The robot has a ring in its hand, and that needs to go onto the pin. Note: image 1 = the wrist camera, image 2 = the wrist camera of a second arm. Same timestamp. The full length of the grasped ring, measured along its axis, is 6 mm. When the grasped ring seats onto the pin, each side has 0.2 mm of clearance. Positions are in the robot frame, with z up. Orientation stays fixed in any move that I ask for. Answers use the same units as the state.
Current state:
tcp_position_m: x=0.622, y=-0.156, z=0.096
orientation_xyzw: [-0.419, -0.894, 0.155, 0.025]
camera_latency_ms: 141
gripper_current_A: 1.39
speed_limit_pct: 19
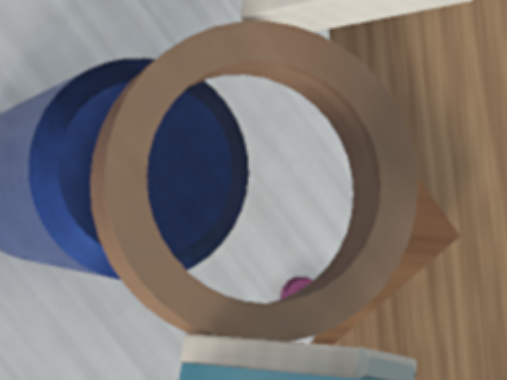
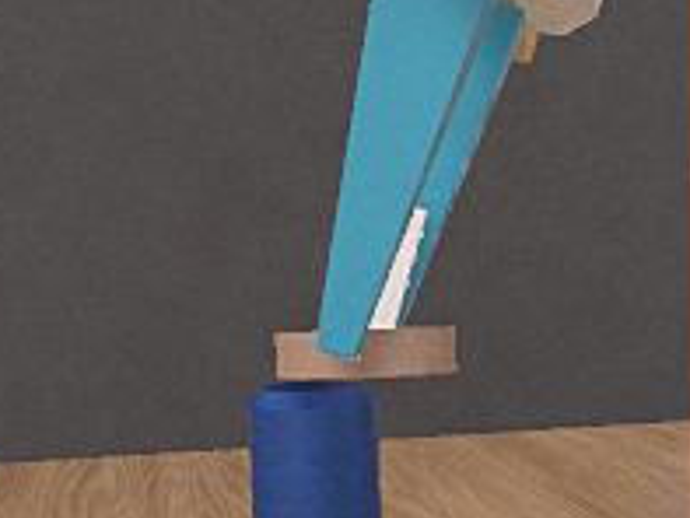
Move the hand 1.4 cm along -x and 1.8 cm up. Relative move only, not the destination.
x=-0.014, y=0.000, z=0.018
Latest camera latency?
141 ms
